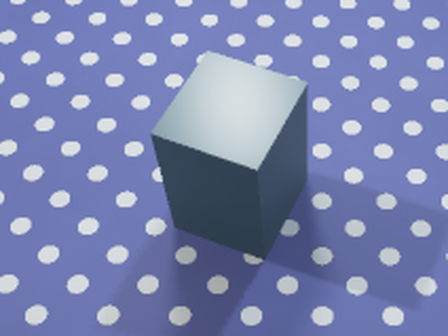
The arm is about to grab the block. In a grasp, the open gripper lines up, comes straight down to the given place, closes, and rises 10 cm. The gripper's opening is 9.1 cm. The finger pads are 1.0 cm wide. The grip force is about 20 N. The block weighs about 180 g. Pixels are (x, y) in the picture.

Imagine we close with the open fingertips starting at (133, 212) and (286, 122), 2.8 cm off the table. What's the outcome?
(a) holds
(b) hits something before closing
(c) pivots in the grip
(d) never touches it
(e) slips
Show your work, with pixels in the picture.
Way in: clear.
The fingers overlap it by 4.4 cm from their tips.
Width at the pads: 6.3 cm
Once gripped, the pads press on it about 10° from head-on.
Weight: about 180 g
Center of mass: (237, 159), 1.2 cm horizontally from the middle of where it's gripped
The pads can hold that.
Answer: a
